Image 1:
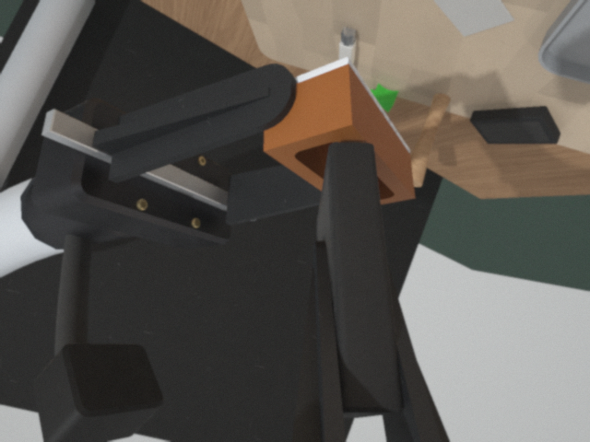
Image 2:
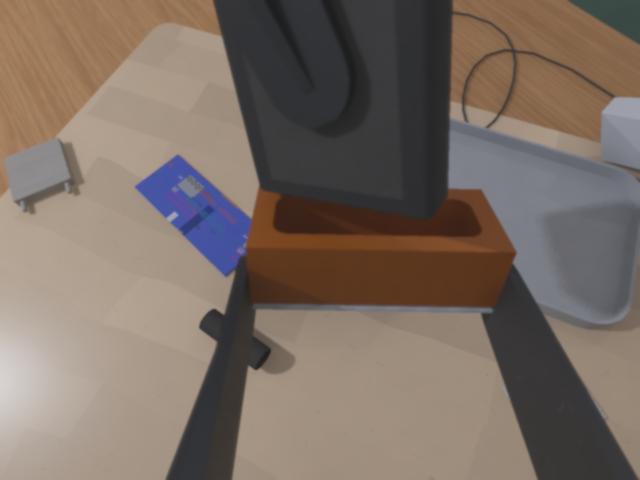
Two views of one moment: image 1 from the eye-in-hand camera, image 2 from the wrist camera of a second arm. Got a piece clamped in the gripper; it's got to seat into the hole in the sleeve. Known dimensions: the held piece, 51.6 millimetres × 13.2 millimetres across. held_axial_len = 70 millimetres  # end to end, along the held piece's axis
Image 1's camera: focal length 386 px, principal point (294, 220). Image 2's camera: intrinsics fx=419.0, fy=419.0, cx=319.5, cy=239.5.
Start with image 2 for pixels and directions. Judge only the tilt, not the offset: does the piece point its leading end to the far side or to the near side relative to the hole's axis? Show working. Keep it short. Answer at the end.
If it were straight, the piece would be seen about 58° from end-on
It's seen about 62° from end-on
Its tail end leans 62 - 58 = 4° to the far side, so its leading end points to the near side
=> near side
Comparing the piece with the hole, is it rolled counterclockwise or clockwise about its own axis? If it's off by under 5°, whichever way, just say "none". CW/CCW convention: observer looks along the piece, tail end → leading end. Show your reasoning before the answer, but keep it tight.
Across its leading end, its midline runs from (274, 182) to (437, 208)
Matched to the hole, that would run from (255, 205) to (440, 181)
So it's rolled about 32° clockwise
=> clockwise
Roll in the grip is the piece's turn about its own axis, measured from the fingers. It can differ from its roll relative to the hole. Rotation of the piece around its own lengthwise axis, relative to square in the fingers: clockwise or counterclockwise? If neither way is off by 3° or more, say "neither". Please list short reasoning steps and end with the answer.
Across its leading end, its midline runs from (274, 182) to (437, 208)
Square in the fingers, that would run from (273, 182) to (437, 208)
So it's rolled about 1° clockwise
=> neither
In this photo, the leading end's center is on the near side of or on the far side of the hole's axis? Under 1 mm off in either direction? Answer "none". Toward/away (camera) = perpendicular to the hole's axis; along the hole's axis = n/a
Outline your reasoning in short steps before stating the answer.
Image 2: leading end at (346, 193), hole at (375, 215)
Image 1: leading end at (340, 188), hole at (350, 178)
Let g be the gap along the axis, d the offset away from image 2's camera, and s the offset to the right in image 2
s ≈ -8.5 mm
In image 2 it looks 4.8 mm out along the axis: 0.82 g + 0.57 d + 0.02 s = 4.8
In image 1 it looks -3.6 mm across the axis (right is positive): 0.97 d + 0.25 s = -3.6
Solving: g = 7.1 mm, d = -1.5 mm
=> near side
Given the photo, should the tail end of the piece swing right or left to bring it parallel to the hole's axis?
right
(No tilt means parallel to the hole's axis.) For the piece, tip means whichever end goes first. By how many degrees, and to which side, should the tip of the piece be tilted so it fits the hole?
10° to the left
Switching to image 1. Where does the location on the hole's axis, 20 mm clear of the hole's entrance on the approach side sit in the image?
(353, 229)
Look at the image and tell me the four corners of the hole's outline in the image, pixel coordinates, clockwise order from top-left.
(289, 154), (341, 139), (397, 196), (356, 204)
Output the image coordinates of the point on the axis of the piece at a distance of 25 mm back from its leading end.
(344, 255)
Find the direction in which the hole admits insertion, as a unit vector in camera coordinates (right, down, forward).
[-0.01, -0.95, 0.30]
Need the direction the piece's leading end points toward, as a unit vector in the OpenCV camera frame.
[0.00, -0.88, 0.47]
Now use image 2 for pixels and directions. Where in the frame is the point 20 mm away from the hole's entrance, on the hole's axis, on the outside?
(384, 149)
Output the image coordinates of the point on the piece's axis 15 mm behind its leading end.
(339, 140)
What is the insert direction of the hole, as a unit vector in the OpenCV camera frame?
[-0.02, 0.78, 0.63]
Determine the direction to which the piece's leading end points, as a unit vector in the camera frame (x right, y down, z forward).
[0.15, 0.82, 0.55]
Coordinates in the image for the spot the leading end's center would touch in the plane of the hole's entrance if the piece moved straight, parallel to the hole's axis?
(344, 215)
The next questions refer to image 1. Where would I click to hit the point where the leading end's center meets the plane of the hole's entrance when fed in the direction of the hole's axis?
(339, 170)
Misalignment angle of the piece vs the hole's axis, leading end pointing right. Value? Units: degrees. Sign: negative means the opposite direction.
-1
